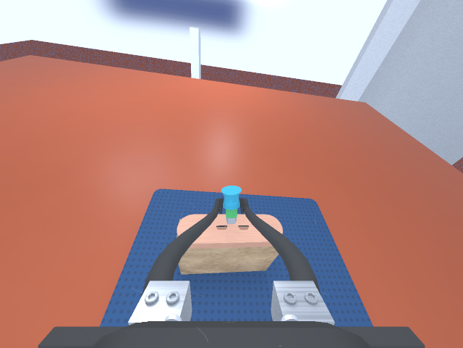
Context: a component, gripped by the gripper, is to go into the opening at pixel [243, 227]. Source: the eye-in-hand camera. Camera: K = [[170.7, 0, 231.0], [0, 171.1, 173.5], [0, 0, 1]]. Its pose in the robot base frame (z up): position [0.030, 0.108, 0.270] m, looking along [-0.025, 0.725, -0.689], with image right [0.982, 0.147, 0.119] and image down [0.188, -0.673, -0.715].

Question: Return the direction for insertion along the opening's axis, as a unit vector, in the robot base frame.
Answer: [0.00, 0.00, -1.00]

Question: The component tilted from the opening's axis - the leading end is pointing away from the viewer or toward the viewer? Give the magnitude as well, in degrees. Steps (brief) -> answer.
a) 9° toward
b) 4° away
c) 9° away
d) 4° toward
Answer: If it were straight, the component would be seen about 31° from end-on
It's seen about 35° from end-on
Its upper end leans 35 - 31 = 4° away from the viewer, so its leading end points toward the viewer
Answer: d

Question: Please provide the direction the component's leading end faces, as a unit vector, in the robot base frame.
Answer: [0.13, -0.07, -0.99]

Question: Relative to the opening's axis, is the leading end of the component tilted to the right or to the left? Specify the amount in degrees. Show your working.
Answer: Leading end at (231, 222)
50 mm back along its center line: (231, 190)
If it were straight, that would be at (238, 193)
The difference has a component of 7.5 px to the left
At about 1.09 px/mm, that's 7.5 / 1.09 = 6.9 mm
Its upper end leans asin(6.9 / 50) = 8° that way, so its leading end points to the right
Answer: 8° right

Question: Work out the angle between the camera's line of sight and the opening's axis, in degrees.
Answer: 31

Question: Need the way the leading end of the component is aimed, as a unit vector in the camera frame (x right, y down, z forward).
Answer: [0.00, 0.78, 0.63]

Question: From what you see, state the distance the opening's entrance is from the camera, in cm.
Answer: 20.3 cm

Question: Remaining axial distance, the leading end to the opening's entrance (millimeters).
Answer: 6.3 mm

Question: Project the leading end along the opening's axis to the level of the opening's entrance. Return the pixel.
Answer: (230, 225)
